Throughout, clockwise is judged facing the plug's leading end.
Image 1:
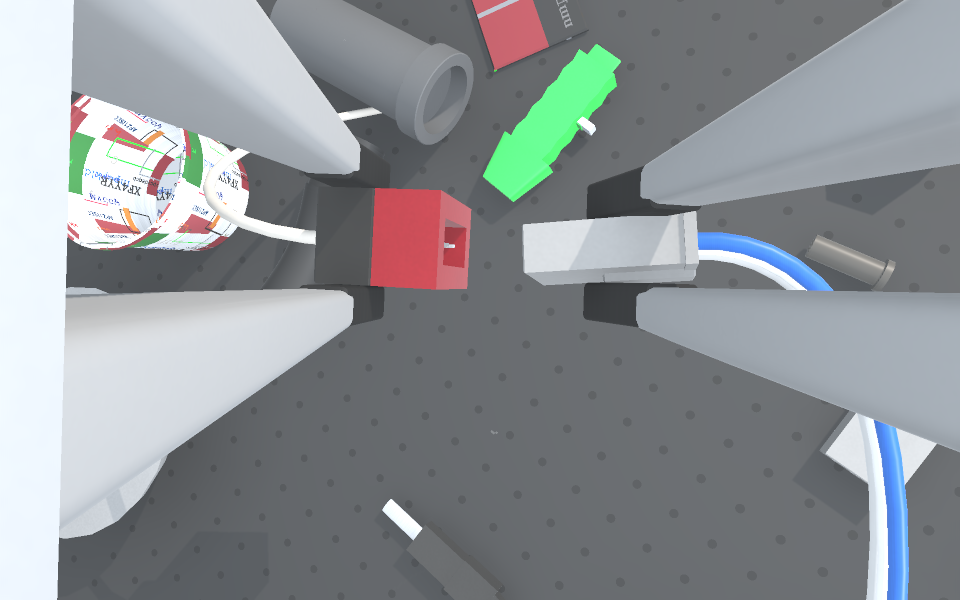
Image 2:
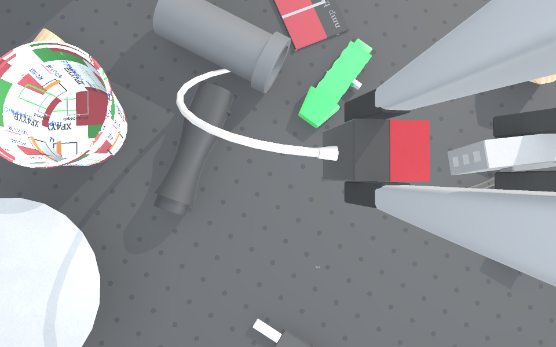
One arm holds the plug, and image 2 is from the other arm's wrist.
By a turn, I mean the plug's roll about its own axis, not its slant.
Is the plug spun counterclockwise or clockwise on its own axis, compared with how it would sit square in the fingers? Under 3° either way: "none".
counterclockwise
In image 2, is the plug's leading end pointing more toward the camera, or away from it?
toward
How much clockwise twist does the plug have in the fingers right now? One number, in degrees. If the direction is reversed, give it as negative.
-5.5
